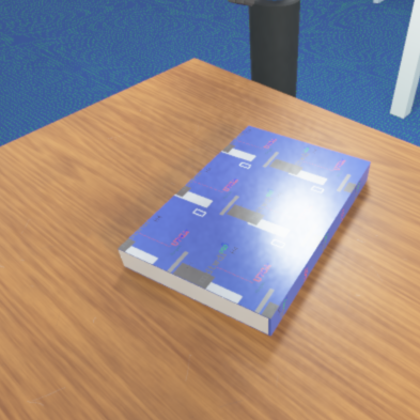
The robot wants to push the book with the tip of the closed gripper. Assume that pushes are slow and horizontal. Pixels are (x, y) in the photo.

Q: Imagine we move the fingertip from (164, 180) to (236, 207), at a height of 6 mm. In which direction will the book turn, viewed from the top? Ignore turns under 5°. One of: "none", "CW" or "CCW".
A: none
